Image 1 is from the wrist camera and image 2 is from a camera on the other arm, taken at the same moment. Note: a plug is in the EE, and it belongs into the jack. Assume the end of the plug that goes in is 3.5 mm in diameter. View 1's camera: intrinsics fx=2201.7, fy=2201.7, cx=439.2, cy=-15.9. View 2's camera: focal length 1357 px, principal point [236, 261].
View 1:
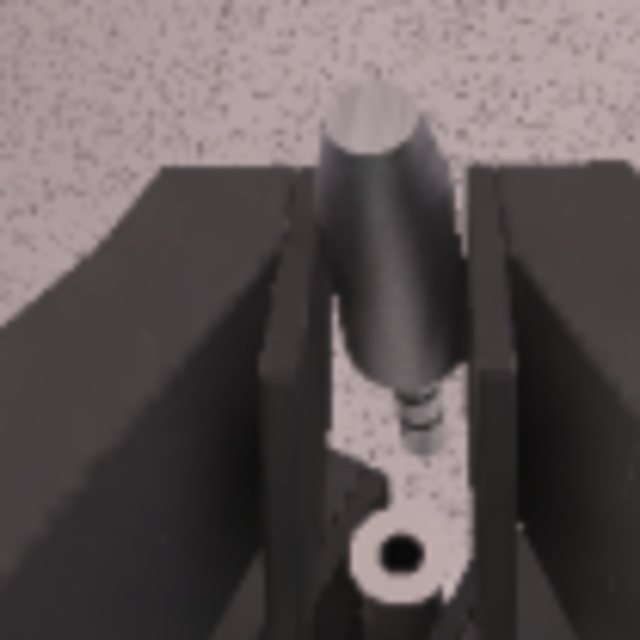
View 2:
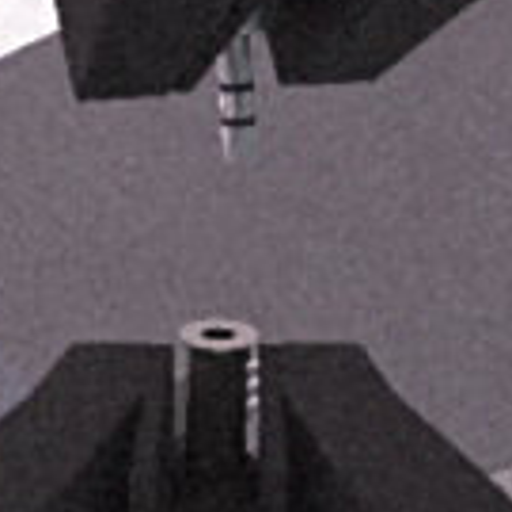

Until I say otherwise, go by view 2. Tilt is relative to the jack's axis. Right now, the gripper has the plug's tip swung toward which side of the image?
Right
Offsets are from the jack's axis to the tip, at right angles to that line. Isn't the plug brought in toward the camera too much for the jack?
No
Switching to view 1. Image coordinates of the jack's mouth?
[401, 554]
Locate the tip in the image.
[425, 441]
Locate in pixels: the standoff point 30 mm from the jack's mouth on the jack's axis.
[394, 358]
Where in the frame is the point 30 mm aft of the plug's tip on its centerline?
[384, 196]
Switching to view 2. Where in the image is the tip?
[241, 164]
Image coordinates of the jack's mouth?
[219, 334]
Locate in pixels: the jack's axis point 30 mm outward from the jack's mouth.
[225, 52]
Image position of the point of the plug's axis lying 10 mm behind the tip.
[235, 67]
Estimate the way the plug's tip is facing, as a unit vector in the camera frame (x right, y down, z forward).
[0.06, 0.95, 0.32]
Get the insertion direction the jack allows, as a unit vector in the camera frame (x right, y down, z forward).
[-0.03, 0.95, 0.31]
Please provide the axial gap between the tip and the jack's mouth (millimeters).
18.4 mm
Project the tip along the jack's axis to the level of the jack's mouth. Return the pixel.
[237, 331]
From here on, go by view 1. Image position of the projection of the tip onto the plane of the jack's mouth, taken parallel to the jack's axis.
[427, 555]
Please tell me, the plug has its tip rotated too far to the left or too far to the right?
Too far to the right.
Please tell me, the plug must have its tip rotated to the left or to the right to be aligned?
To the left.
